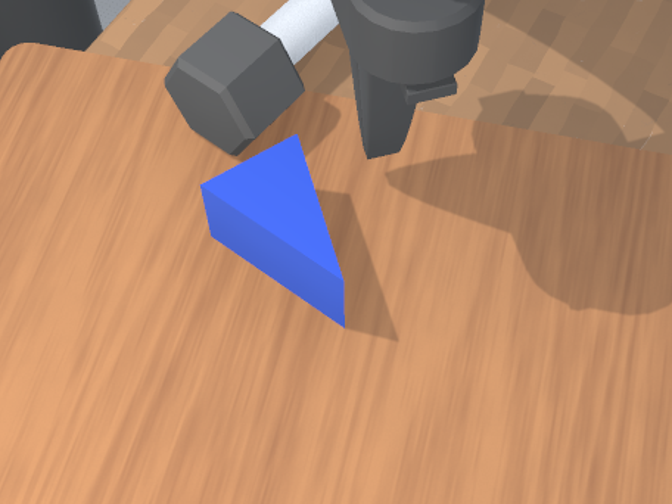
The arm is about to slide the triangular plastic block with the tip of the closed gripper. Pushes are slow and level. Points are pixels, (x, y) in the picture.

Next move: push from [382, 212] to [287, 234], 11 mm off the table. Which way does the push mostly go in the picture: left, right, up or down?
left

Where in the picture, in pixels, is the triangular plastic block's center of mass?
[282, 224]

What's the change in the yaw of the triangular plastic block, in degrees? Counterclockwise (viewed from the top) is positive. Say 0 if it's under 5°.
0
